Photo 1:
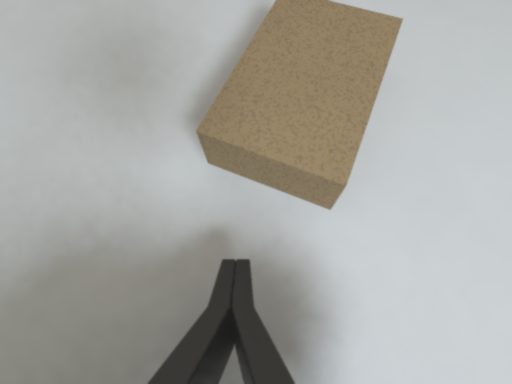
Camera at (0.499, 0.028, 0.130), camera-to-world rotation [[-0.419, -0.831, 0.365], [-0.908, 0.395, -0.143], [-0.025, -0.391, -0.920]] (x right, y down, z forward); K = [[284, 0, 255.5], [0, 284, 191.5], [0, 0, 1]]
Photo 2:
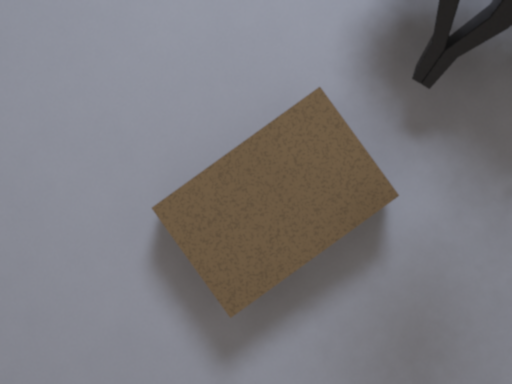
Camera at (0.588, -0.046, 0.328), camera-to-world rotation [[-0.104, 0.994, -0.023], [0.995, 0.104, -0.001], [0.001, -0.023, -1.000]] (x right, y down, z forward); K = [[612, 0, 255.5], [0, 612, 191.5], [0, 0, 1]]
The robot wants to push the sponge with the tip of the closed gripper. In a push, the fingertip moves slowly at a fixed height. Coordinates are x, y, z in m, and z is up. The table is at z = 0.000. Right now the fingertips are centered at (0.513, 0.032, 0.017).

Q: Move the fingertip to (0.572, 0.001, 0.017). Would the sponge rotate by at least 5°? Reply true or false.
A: true

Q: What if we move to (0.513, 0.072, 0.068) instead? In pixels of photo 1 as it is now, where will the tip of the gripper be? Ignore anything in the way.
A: (33, 340)

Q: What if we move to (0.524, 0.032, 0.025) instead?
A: (224, 251)
